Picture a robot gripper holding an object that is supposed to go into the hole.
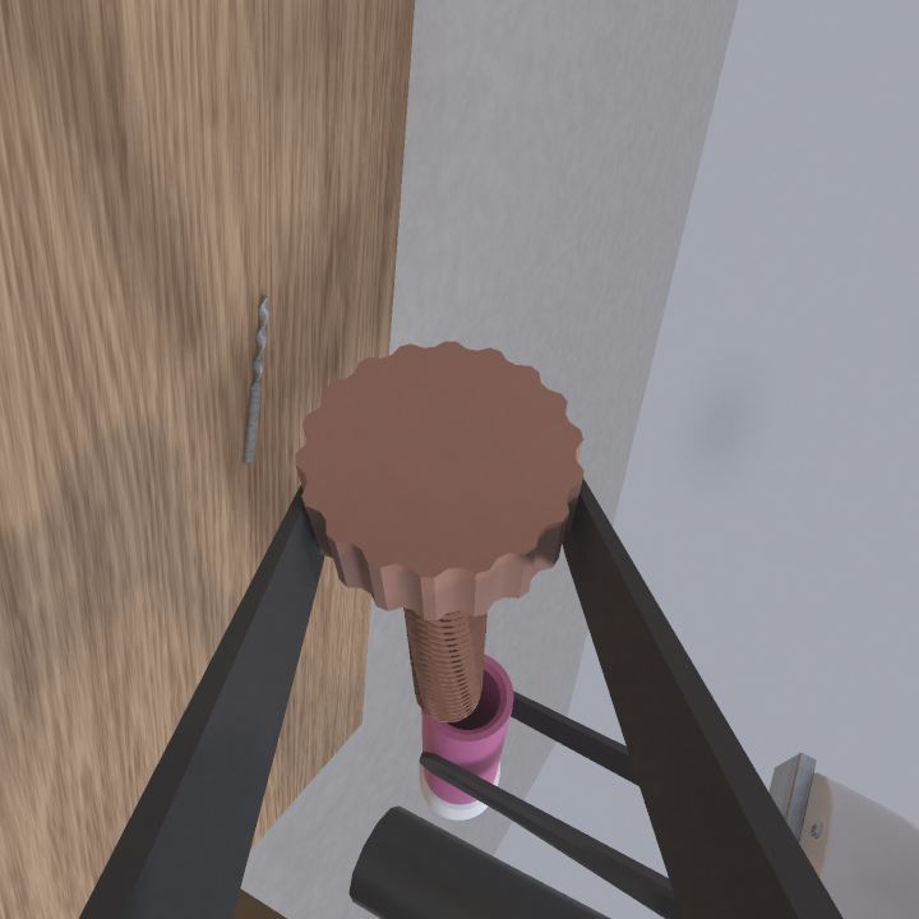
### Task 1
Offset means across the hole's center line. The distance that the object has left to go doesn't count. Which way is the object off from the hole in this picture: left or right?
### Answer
left
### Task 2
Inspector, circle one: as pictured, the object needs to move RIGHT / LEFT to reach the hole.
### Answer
Right
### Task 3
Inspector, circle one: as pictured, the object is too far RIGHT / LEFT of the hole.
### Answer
Left
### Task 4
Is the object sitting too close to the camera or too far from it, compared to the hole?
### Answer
Too close
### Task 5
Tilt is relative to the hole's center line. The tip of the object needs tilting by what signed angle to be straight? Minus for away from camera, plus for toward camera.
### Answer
+2°
